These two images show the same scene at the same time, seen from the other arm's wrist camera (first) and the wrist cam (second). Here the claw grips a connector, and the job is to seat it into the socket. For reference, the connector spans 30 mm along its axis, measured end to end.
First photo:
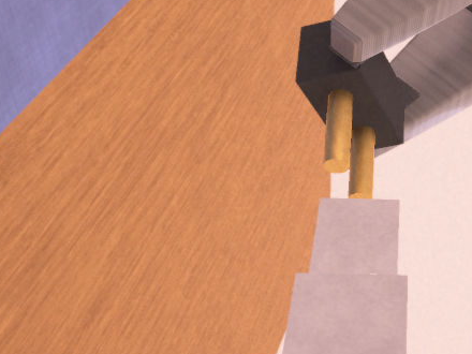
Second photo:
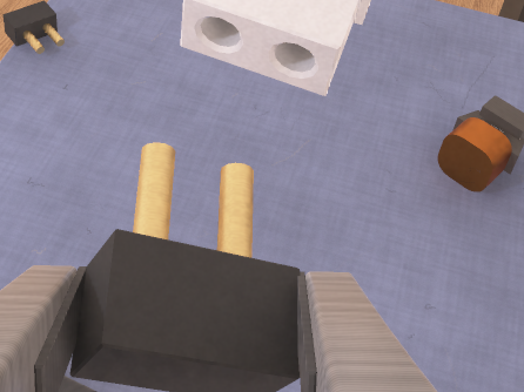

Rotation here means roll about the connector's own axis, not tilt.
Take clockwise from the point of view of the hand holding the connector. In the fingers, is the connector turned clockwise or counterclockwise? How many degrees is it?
Clockwise, 25°
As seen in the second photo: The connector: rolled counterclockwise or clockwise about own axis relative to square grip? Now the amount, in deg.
Clockwise, 25°
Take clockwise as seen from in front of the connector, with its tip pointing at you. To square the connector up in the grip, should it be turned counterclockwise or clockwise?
Clockwise
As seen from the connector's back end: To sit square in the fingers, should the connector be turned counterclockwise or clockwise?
Counterclockwise
